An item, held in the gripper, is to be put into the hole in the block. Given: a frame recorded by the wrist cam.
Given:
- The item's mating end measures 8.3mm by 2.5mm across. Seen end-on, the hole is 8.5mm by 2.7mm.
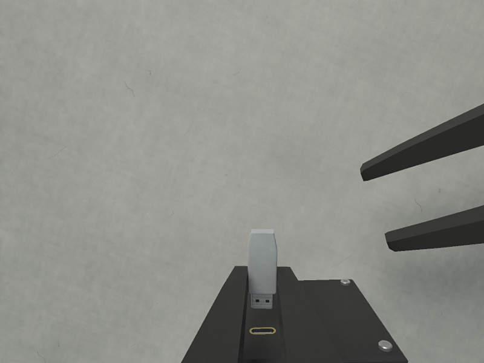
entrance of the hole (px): (262, 330)
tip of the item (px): (262, 307)
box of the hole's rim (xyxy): [251, 328, 273, 333]
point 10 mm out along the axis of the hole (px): (262, 306)
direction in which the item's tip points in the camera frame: [0.01, 0.98, 0.19]
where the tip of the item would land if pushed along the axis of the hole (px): (262, 332)
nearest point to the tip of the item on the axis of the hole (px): (262, 306)
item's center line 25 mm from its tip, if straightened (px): (261, 243)

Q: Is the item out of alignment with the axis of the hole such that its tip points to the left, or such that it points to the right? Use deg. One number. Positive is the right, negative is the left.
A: -1

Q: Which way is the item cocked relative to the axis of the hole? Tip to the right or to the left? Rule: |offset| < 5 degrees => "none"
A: none

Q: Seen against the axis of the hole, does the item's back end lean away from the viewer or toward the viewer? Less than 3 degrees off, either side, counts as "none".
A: none
